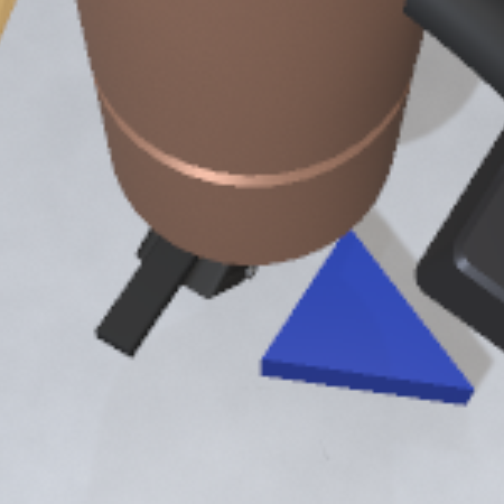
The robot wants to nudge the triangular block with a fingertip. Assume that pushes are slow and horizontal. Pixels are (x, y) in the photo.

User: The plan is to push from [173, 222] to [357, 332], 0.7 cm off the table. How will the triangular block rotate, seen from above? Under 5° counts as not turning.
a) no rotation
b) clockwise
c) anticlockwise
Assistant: a
